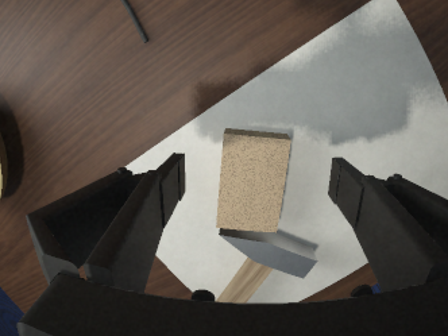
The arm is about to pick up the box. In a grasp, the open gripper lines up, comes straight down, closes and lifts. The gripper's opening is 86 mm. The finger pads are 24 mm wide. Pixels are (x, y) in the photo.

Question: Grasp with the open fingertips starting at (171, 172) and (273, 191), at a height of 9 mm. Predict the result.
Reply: A finger hits the box on the way in.
